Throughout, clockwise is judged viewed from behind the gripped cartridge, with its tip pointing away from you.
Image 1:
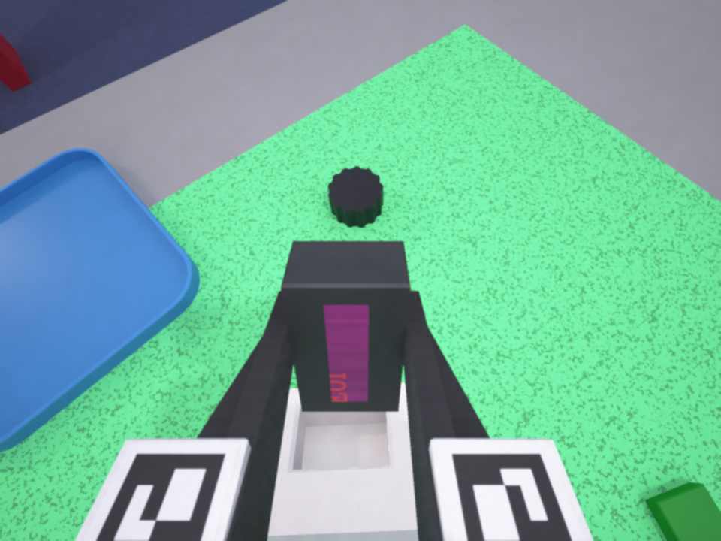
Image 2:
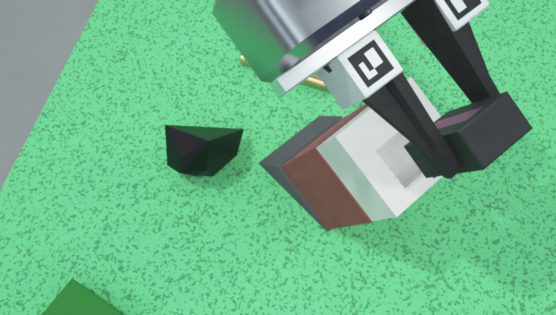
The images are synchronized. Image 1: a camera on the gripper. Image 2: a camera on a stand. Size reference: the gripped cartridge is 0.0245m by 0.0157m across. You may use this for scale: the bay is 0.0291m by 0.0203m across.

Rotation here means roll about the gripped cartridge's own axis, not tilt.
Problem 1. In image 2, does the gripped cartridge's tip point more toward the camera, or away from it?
Away

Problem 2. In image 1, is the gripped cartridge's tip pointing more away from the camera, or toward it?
Away
